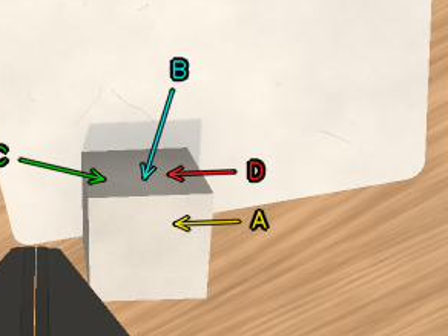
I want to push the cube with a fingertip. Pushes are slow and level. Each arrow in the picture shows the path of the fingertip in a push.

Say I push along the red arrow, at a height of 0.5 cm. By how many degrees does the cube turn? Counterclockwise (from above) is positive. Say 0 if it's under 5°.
19
